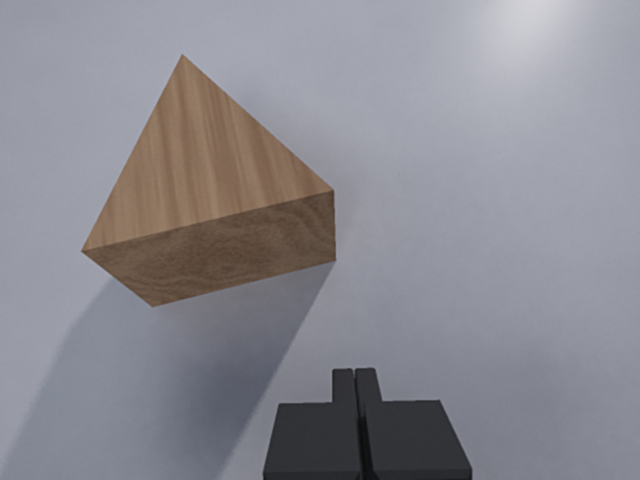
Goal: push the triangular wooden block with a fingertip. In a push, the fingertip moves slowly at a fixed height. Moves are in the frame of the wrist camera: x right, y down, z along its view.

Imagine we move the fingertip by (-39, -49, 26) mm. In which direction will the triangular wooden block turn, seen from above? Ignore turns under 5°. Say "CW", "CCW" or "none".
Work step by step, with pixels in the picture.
The push goes from (354, 406) to (229, 225).
In the picture, it goes mostly up.
The center of mass is at (220, 200). Projected to the push's height, it's at (229, 219).
The push's line passes through the center of mass.
Pushing up, through the center of mass, slides it with almost no turn.
Answer: none
